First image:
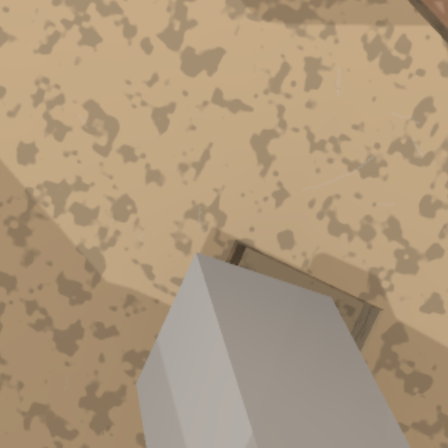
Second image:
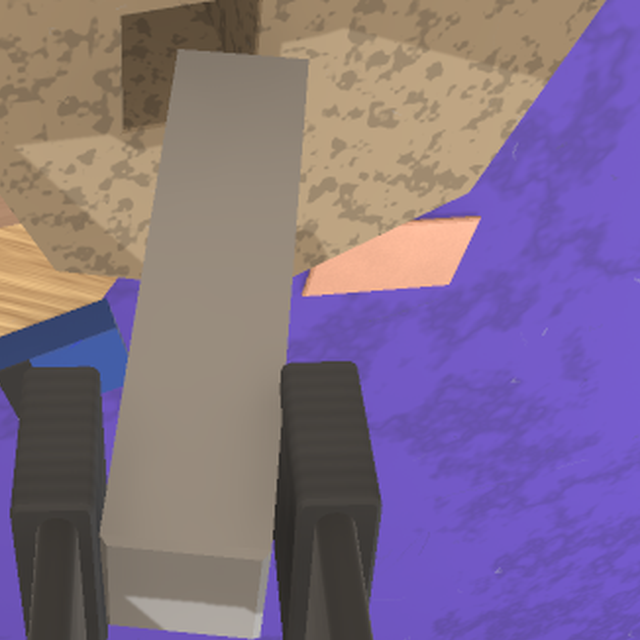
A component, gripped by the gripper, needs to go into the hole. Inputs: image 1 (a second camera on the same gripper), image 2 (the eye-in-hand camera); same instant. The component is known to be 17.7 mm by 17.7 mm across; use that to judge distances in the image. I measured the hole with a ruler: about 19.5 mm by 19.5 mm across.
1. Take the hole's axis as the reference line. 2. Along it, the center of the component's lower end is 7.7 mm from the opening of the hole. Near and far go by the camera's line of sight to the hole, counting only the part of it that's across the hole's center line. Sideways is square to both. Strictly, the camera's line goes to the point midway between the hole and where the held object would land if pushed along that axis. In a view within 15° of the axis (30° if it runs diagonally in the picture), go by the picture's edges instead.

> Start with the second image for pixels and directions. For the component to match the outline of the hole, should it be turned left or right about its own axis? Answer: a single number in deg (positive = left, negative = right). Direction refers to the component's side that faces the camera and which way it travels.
+0.1

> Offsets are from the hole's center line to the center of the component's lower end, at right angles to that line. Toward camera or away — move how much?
3.4 mm toward the camera.

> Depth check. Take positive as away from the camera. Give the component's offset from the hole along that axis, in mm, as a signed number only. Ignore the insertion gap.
+3.4

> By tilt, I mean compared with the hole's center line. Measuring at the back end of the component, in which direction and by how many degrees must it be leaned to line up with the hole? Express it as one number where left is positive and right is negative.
-19.3°

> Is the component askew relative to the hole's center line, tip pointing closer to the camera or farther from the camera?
farther
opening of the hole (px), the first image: (276, 346)
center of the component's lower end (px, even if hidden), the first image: (233, 336)
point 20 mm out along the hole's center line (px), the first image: (251, 407)
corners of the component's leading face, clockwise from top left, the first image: (198, 257), (320, 297), (266, 411), (144, 375)
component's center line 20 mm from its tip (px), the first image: (264, 430)
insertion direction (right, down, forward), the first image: [0.11, -0.10, 0.99]
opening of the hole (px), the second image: (189, 65)
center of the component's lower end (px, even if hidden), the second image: (240, 104)
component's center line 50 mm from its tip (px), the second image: (208, 373)
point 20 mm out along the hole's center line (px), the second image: (230, 160)
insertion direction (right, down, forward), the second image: [-0.26, -0.81, 0.52]
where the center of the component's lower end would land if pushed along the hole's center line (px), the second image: (224, 69)
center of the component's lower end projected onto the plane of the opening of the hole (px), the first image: (243, 316)
